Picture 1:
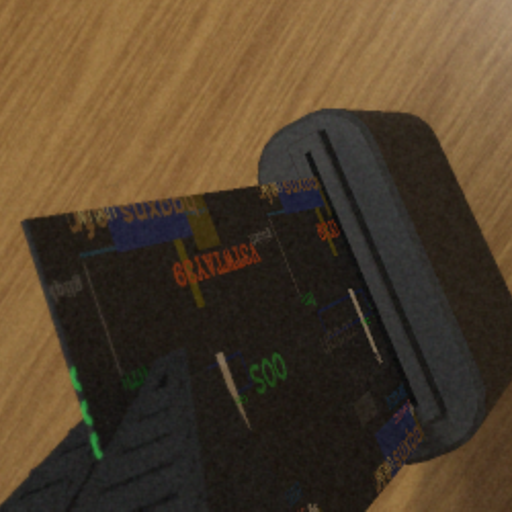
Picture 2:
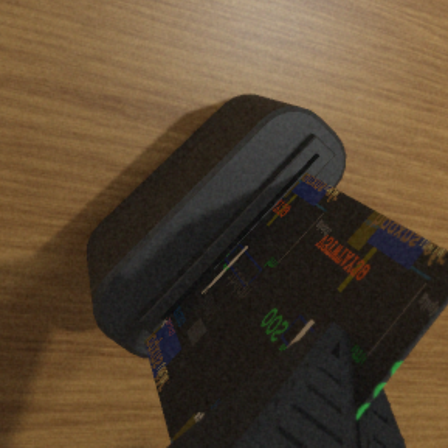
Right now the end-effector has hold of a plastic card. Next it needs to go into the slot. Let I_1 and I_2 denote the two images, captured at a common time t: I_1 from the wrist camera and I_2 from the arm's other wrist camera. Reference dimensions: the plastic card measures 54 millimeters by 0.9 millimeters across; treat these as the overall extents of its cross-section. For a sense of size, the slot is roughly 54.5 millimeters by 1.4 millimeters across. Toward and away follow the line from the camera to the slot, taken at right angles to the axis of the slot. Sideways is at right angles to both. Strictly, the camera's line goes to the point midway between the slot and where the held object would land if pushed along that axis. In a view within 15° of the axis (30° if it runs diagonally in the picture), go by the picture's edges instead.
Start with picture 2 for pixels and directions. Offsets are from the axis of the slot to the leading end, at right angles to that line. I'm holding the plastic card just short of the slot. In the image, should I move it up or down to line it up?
up
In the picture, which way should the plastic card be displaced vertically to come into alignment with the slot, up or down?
Up
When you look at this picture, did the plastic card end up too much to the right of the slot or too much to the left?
left
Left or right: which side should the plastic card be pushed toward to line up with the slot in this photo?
right
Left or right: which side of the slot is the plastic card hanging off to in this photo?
left
